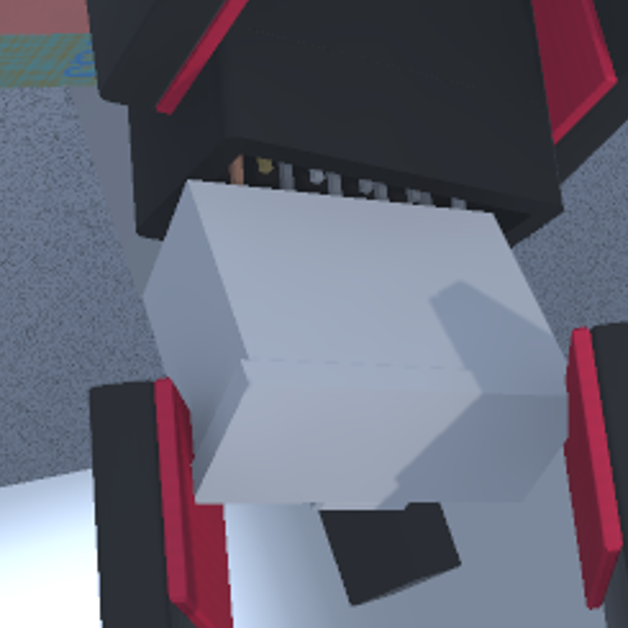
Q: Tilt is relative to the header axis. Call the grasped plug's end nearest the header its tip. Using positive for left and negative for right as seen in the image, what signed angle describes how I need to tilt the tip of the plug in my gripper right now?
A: -12.1°
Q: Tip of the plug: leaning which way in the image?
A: Left
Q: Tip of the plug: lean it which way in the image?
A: Right
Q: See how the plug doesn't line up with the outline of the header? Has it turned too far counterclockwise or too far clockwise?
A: counterclockwise
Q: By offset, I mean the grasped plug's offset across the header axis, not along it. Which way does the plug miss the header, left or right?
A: left
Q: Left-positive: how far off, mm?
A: 2.7 mm
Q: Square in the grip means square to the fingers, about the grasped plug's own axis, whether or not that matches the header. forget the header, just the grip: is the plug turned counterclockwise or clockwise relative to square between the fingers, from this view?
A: clockwise
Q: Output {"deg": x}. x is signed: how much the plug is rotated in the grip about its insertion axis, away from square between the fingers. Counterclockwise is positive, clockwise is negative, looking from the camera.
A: {"deg": -29.0}
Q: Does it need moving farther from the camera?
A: Yes.
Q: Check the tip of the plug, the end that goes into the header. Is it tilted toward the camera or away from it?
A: Away from it
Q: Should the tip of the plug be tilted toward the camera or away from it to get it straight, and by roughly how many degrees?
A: Toward the camera, 18.1°
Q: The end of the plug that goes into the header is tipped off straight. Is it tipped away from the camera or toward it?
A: away
